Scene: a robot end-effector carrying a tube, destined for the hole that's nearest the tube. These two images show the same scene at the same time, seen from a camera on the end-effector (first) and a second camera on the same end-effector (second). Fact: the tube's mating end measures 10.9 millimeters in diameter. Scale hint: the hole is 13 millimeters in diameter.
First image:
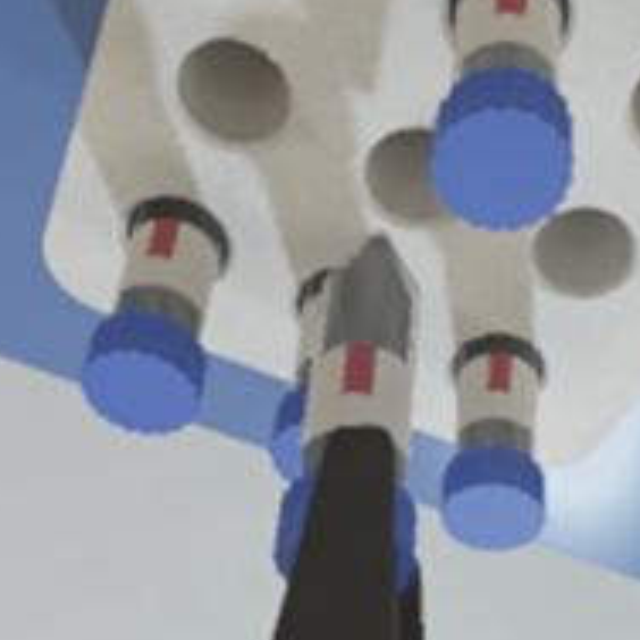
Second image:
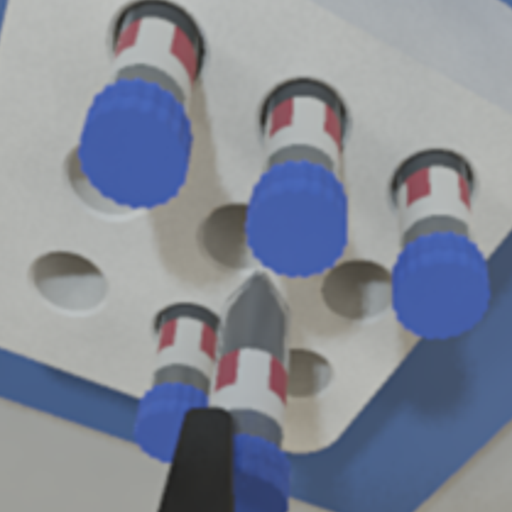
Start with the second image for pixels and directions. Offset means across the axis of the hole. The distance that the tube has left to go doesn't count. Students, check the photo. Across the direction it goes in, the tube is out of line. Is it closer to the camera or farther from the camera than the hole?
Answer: Closer

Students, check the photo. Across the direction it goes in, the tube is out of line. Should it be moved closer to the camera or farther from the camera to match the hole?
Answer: Farther

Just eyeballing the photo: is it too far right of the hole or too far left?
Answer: It's too far right.

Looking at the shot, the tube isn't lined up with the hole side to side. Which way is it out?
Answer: Right

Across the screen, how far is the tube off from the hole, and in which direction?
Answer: 4 mm to the right
